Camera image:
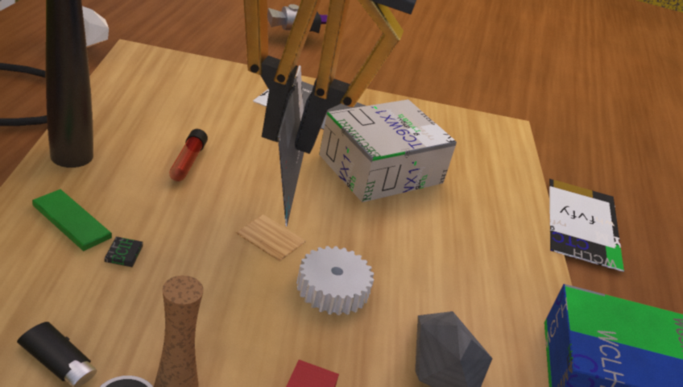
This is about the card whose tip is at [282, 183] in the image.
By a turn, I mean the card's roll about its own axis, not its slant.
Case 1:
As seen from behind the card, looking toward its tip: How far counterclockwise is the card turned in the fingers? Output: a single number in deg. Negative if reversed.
-17
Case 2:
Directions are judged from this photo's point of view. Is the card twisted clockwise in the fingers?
No
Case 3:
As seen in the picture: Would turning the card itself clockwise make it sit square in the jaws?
Yes
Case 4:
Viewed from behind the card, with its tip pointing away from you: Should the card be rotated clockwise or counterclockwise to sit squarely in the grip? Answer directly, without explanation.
Counterclockwise
